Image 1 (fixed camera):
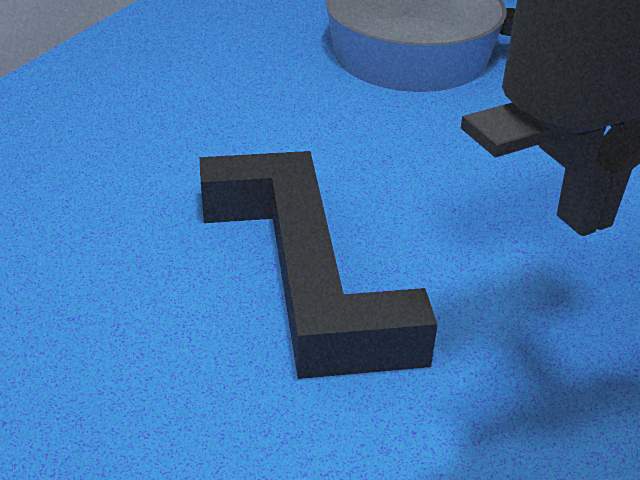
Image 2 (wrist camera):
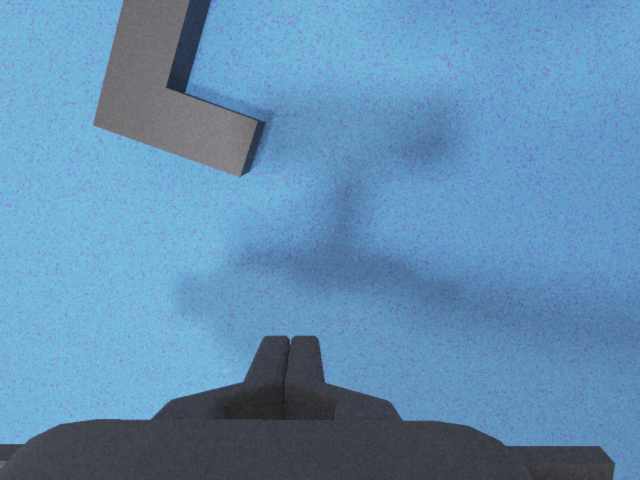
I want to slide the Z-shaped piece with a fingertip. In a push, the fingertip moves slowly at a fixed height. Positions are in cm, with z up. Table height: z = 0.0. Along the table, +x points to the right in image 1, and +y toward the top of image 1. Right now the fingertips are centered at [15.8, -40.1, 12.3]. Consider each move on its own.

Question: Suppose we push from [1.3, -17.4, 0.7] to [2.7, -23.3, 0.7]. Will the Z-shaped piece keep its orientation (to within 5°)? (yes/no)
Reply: yes

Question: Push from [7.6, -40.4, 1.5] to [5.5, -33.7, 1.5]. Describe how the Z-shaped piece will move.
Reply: It slides along with almost no turn.

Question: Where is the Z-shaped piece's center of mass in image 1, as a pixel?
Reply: [304, 252]

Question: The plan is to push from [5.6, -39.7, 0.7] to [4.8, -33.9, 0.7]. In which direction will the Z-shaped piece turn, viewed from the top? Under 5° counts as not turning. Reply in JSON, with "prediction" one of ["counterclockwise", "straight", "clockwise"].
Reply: {"prediction": "straight"}

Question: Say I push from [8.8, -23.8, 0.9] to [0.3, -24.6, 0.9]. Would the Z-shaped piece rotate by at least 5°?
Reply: Yes

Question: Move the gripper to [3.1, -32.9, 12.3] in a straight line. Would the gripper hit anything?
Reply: No.

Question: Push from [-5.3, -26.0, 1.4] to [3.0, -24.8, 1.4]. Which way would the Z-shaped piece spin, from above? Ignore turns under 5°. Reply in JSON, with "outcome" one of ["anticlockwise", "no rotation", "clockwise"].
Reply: {"outcome": "clockwise"}

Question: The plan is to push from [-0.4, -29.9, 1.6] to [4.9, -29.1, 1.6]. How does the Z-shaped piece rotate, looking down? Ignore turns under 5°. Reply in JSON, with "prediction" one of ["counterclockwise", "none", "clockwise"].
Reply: {"prediction": "clockwise"}

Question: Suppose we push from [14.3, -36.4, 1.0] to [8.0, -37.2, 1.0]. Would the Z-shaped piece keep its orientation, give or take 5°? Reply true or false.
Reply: false

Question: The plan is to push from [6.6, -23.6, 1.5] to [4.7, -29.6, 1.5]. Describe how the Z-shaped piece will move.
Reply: It slides, and turns counterclockwise by about 15° (seen from above).

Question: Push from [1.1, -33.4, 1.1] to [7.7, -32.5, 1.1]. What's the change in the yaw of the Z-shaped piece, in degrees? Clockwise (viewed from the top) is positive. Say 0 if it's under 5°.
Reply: -31

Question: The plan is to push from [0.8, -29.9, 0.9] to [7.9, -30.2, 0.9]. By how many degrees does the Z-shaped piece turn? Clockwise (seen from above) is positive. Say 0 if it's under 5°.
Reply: 0

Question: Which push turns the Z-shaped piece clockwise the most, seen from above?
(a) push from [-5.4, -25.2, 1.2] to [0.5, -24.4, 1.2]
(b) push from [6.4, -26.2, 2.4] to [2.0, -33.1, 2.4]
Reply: (a)

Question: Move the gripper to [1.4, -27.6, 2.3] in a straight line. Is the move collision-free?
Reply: No.
